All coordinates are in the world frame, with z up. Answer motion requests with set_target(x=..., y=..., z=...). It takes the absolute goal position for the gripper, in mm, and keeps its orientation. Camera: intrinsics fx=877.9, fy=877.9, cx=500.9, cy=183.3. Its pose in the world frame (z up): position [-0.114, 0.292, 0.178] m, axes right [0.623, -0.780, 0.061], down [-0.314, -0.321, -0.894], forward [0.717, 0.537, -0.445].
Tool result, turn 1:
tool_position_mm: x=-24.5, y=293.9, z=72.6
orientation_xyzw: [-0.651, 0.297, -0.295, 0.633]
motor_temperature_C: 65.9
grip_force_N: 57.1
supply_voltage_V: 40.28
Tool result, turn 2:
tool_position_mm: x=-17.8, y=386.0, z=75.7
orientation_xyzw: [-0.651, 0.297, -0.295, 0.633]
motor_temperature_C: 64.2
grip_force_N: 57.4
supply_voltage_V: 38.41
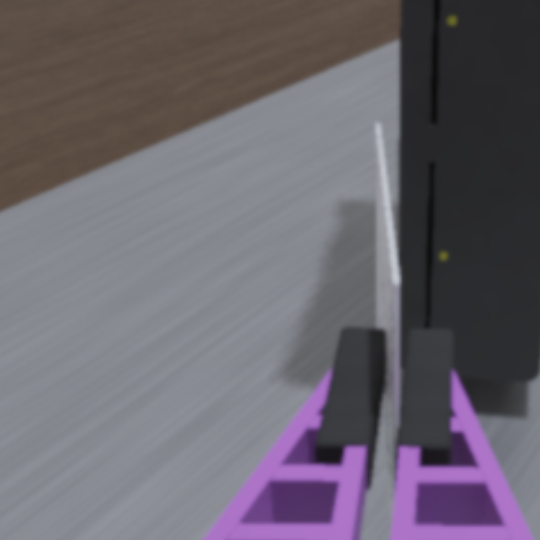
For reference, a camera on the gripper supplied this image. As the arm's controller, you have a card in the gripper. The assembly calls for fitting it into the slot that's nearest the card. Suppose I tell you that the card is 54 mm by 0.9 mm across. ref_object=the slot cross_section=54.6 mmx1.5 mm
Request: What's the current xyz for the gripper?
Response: x=-17.8, y=386.0, z=75.7
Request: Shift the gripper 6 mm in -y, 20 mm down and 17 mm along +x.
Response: set_target(x=-0.8, y=380.0, z=55.7)
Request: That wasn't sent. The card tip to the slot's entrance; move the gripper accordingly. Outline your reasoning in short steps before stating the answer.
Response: Now at x=-17.8, y=386.0, z=75.7
Move by x=17.0, y=-2.1, z=-14.4
x: -17.8 + 17.0 = -0.8
y: 386.0 - 2.1 = 383.9
z: 75.7 - 14.4 = 61.3
Answer: set_target(x=-0.8, y=383.9, z=61.3)
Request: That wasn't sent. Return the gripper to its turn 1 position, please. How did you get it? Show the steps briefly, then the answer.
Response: Now at x=-17.8, y=386.0, z=75.7
Move by x=-6.7, y=-92.1, z=-3.1
x: -17.8 - 6.7 = -24.5
y: 386.0 - 92.1 = 293.9
z: 75.7 - 3.1 = 72.6
Answer: set_target(x=-24.5, y=293.9, z=72.6)
